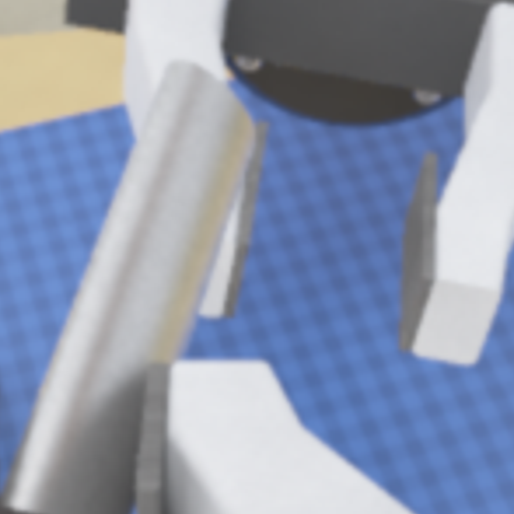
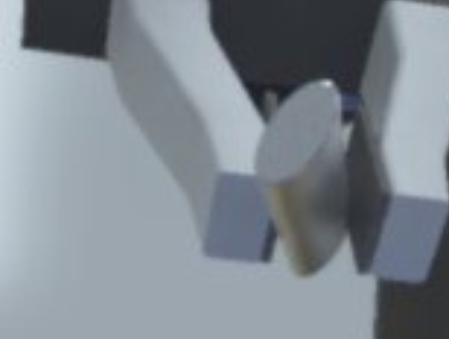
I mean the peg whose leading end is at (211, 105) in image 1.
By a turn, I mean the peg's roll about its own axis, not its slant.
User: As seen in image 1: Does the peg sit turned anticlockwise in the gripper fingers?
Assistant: yes

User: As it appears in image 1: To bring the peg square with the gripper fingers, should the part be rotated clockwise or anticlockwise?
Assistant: clockwise

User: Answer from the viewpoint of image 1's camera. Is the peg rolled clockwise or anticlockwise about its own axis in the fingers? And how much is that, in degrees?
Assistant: anticlockwise, 30.6°
